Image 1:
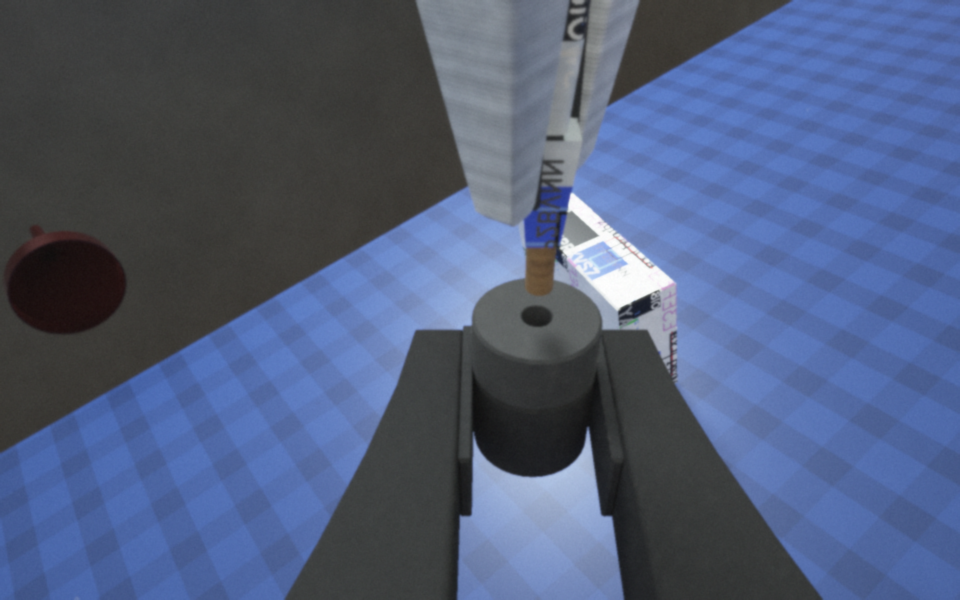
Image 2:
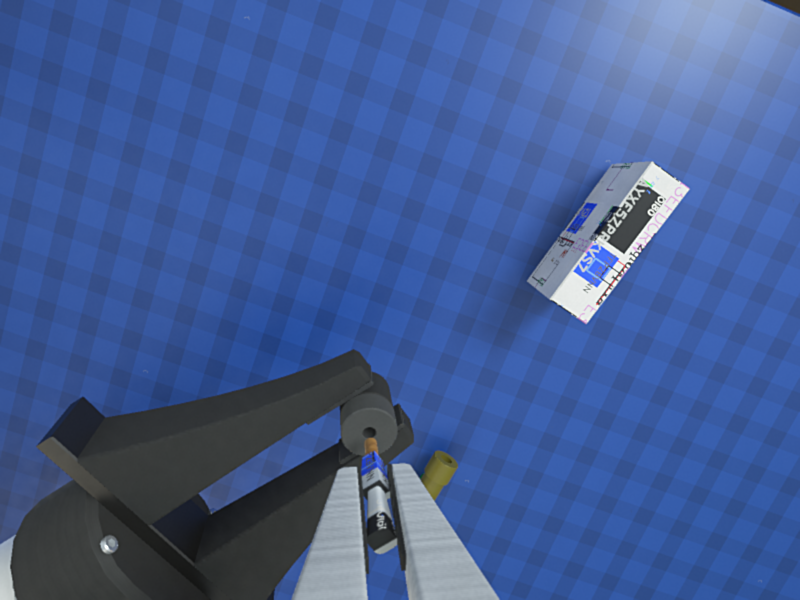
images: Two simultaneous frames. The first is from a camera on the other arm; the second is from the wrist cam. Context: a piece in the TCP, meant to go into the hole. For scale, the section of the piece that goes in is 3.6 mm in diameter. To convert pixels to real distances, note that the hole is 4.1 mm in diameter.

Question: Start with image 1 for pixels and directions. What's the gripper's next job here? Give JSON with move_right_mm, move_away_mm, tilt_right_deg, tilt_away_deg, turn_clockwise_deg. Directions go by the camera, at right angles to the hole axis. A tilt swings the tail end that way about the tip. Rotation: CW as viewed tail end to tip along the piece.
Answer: {"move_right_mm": 0.0, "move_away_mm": 0.0, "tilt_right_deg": 0, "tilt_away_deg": 0, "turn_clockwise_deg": 0}
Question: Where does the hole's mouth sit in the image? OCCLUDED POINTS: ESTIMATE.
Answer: (536, 315)
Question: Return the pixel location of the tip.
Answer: (538, 287)
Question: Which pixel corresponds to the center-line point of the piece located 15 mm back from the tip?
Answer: (545, 181)
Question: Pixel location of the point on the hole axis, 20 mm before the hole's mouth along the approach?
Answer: (545, 179)
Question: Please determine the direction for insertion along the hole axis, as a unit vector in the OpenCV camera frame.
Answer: [0.00, 0.76, 0.65]
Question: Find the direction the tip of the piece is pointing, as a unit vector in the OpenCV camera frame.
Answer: [0.00, 0.76, 0.65]
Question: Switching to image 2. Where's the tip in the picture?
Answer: (370, 442)
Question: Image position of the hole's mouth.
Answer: (369, 433)
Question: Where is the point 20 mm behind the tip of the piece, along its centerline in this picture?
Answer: (376, 489)
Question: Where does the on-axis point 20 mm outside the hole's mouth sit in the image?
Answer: (374, 477)
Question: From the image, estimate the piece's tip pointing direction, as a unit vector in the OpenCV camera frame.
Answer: [-0.12, -0.36, 0.93]
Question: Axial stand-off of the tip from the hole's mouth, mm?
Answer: 4.7 mm
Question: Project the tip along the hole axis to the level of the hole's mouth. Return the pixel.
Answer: (369, 433)
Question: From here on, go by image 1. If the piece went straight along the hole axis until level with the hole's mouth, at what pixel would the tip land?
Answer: (536, 315)
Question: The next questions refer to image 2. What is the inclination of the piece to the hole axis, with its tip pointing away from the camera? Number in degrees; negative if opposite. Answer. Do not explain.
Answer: 0
